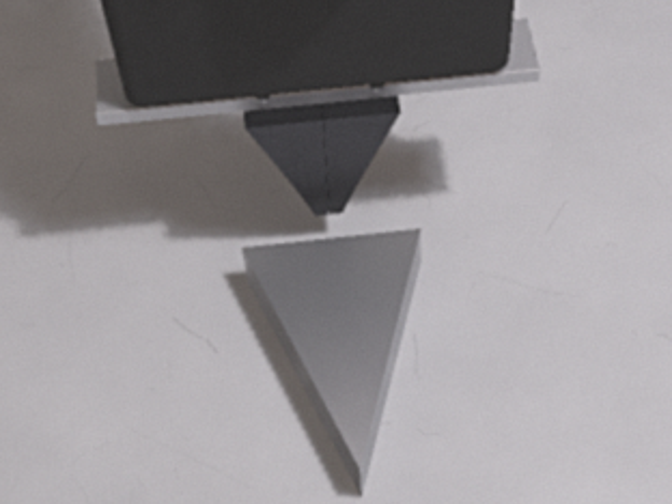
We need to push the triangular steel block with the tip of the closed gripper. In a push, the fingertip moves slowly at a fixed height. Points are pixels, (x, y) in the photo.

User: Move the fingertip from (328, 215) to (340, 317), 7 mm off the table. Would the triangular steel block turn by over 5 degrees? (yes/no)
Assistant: no
